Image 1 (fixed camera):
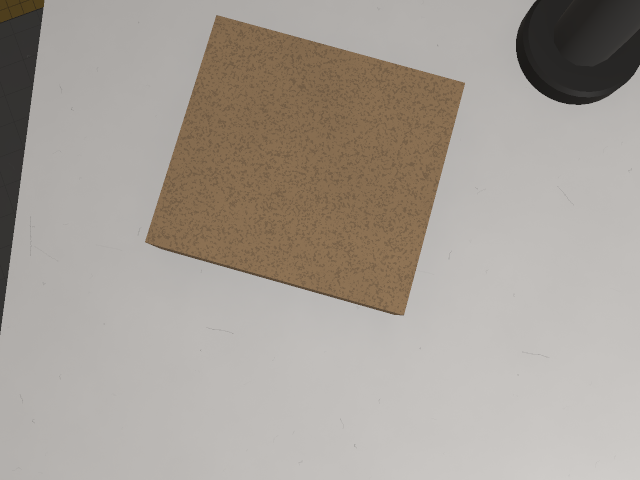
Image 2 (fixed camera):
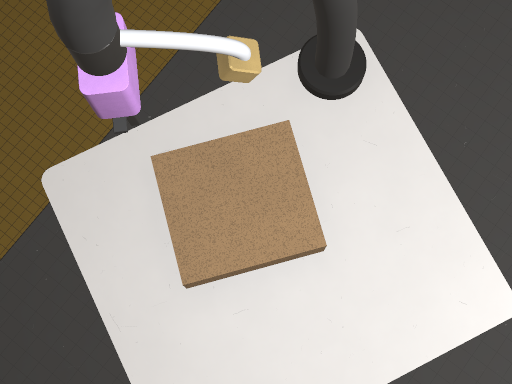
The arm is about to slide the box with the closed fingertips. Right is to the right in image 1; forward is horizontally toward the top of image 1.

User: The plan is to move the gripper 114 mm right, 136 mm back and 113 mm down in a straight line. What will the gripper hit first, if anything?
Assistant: Nothing
